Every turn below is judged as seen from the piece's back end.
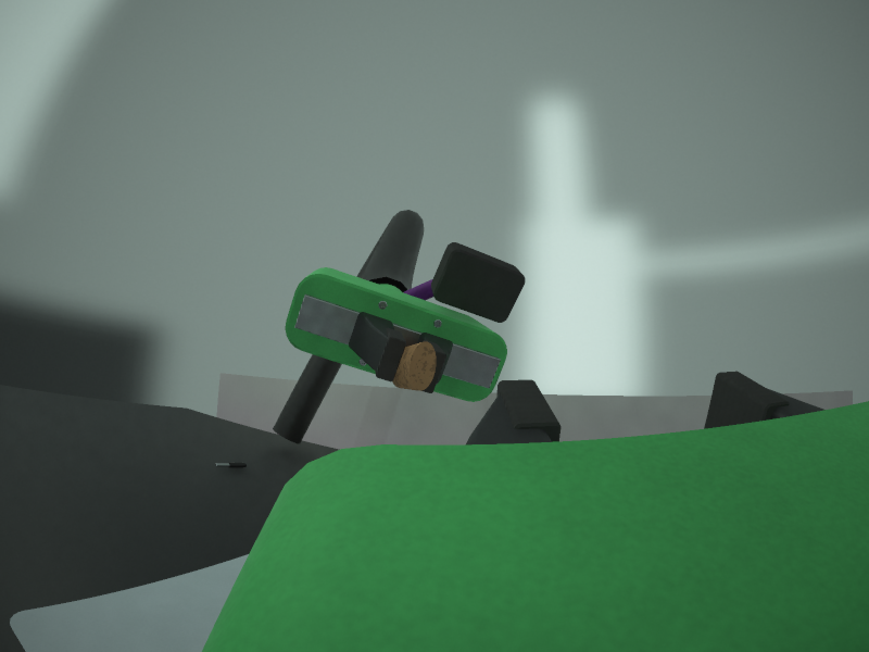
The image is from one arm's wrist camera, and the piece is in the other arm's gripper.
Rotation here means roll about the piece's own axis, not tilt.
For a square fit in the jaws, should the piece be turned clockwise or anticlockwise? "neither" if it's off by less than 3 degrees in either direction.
Anticlockwise

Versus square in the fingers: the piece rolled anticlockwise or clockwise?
Clockwise
